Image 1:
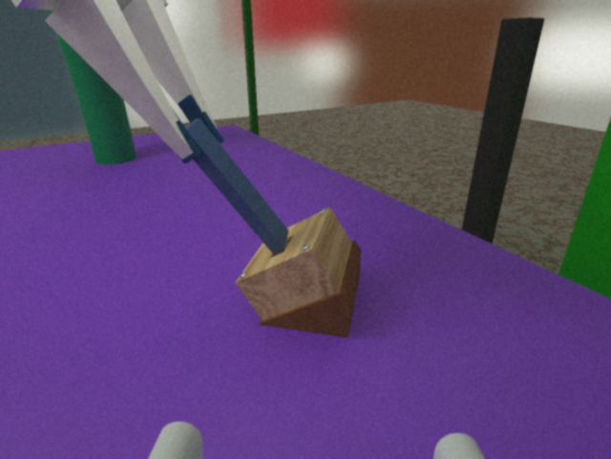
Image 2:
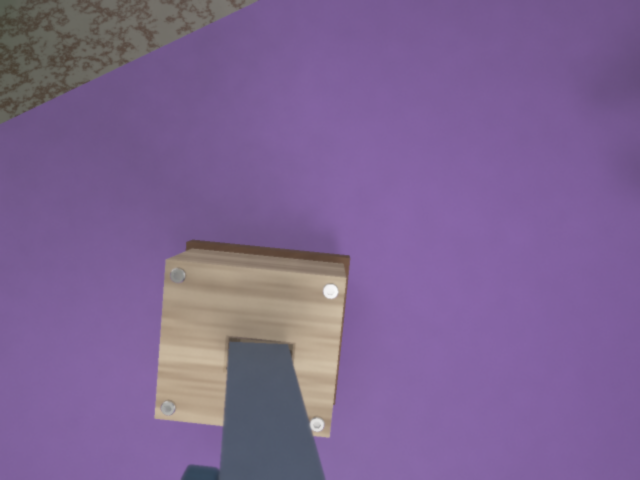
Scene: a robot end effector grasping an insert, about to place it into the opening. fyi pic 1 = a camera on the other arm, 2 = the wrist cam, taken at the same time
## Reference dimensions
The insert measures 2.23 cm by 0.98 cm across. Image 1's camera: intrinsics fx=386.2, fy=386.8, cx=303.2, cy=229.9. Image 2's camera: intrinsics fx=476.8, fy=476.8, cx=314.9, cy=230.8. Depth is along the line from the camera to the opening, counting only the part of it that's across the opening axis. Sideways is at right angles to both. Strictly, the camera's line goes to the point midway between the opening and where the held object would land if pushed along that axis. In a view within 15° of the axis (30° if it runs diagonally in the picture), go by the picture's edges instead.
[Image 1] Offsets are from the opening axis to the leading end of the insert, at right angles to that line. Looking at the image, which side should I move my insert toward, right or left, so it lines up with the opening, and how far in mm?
Left, 2 mm
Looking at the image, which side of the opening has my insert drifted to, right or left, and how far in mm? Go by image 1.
Right, 2 mm
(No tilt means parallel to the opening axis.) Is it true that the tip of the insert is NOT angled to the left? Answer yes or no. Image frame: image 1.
yes
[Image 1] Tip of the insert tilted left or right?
Right
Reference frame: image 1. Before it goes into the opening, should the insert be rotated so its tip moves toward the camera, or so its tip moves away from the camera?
It should be rotated so its tip moves toward the camera.
